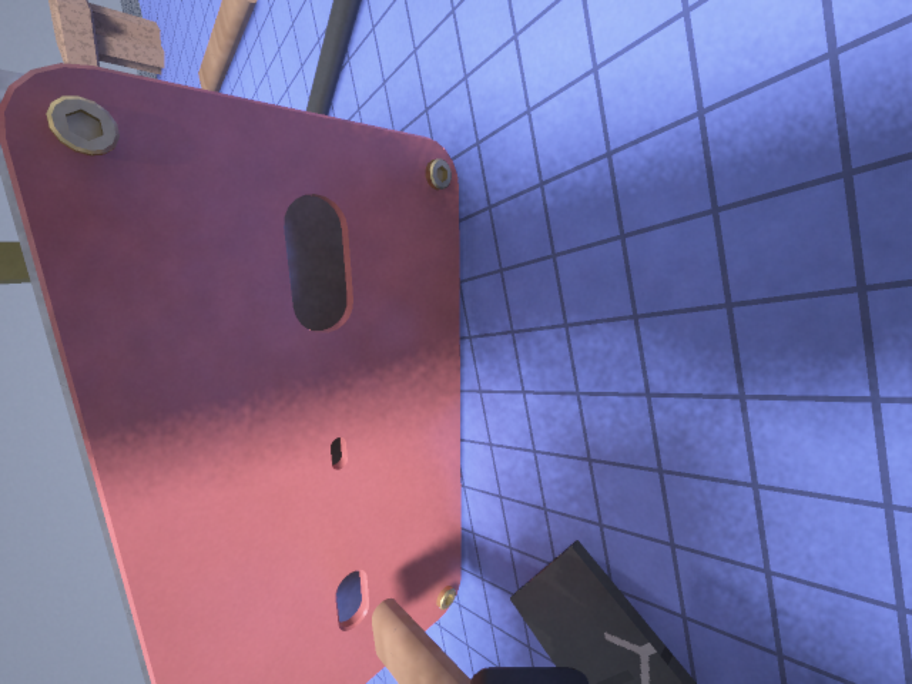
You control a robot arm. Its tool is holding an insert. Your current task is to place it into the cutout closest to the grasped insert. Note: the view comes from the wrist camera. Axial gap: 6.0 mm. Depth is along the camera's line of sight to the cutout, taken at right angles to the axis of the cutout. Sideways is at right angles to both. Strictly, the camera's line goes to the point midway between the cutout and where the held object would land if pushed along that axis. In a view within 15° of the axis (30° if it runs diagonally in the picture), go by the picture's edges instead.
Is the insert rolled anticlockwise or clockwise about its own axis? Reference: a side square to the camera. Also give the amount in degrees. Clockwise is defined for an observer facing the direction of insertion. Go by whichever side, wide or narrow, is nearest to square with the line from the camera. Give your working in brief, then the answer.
Across its tip, its midline runs from (373, 637) to (398, 618)
Square to the camera, that would run from (375, 641) to (397, 614)
So it's rolled about 23° clockwise
Final answer: 23° clockwise
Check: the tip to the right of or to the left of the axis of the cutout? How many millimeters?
1.3 mm right
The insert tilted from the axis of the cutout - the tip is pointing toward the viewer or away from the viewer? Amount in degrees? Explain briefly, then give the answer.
Tip at (386, 627)
10 mm back along its center line: (420, 668)
If it were straight, that would be at (423, 672)
The difference has a component of 4.2 px toward the viewer
At about 3.41 px/mm, that's 4.2 / 3.41 = 1.2 mm
Its rear end leans asin(1.2 / 10) = 7° that way, so its tip points away from the viewer
Final answer: 7° away
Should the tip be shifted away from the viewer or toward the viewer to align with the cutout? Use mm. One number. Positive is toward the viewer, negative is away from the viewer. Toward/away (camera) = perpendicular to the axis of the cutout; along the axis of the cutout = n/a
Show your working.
Tip at (386, 627), cutout at (352, 600)
Gap along the axis ≈ 6.0 mm
Pushed straight in, it lands at (368, 605)
Its miss has a component of 14.8 px away from the viewer
Scale that way ≈ 3.58 px/mm
Offset = 14.8 / 3.58 = 4.1 mm
Final answer: 4.1
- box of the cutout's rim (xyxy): [337, 571, 367, 628]
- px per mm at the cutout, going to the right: 6.9
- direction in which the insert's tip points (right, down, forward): [-0.67, -0.08, 0.74]
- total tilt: 7°
